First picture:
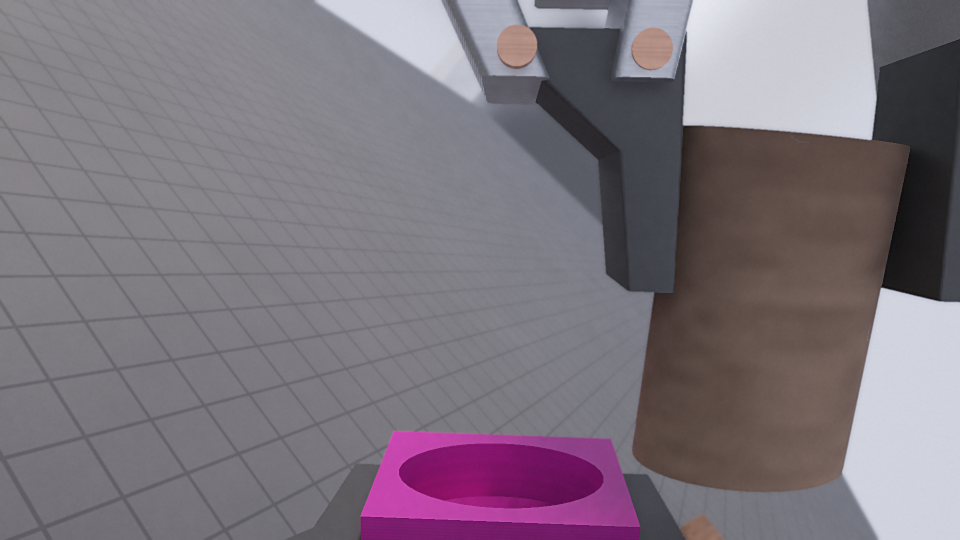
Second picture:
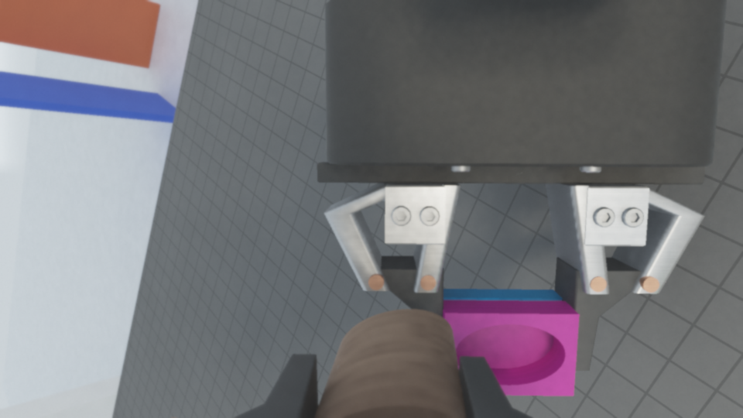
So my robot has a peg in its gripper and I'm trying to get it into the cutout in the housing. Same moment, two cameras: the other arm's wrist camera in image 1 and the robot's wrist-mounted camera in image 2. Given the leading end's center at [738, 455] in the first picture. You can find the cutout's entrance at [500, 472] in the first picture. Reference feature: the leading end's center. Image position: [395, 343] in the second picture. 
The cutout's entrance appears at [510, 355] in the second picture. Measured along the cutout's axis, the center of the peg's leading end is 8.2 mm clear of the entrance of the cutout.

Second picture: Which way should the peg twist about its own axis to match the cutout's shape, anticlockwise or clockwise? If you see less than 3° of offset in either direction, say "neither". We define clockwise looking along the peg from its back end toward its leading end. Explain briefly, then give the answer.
Across its leading end, its midline runs from [341, 355] to [451, 330]
Matched to the cutout, that would run from [338, 340] to [453, 345]
So it's rolled about 16° anticlockwise
Answer: Clockwise

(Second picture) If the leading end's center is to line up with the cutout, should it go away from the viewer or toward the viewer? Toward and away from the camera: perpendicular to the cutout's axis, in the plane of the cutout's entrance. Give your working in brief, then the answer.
The second picture: leading end at [395, 343], cutout at [510, 355]
The first picture: leading end at [738, 455], cutout at [500, 472]
Let g be the gap along the axis, d the offset away from the second picture's camera, and s the offset to the right in the second picture
s ≈ -30.0 mm
In the second picture it looks -15.9 mm out along the axis: 0.49 g + 0.85 d + 0.18 s = -15.9
In the first picture it looks 3.5 mm out along the axis: 0.86 g + 0.48 d - 0.15 s = 3.5
Solving: g = 8.5 mm, d = -17.2 mm
Answer: Away

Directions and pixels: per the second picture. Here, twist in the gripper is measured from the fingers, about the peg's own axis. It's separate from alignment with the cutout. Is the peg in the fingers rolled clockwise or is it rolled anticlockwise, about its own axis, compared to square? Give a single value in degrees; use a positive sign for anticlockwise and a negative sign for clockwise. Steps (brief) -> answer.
Across its leading end, its midline runs from [341, 355] to [451, 330]
Square in the fingers, that would run from [338, 340] to [453, 345]
So it's rolled about 16° anticlockwise
Answer: 16

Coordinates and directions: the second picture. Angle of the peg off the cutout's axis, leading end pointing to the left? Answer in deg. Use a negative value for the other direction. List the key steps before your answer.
Leading end at [395, 343]
30 mm back along its center line: [388, 407]
If it were straight, that would be at [398, 404]
The difference has a component of 9.9 px to the left
At about 4.64 px/mm, that's 9.9 / 4.64 = 2.1 mm
Its back end leans asin(2.1 / 30) = 4° that way, so its leading end points to the right
Answer: -4

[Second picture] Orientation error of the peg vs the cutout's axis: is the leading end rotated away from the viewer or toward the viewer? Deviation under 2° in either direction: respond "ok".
ok

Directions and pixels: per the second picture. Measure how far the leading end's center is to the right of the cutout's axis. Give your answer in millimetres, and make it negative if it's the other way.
-30.0
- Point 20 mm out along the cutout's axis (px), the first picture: [504, 352]
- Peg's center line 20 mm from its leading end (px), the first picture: [761, 320]
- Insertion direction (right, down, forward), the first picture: [-0.02, 0.98, 0.20]
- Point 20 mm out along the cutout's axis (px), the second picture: [530, 391]
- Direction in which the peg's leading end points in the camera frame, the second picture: [0.08, -0.17, 0.98]
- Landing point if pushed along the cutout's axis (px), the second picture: [395, 330]
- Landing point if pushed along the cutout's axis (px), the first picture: [732, 507]
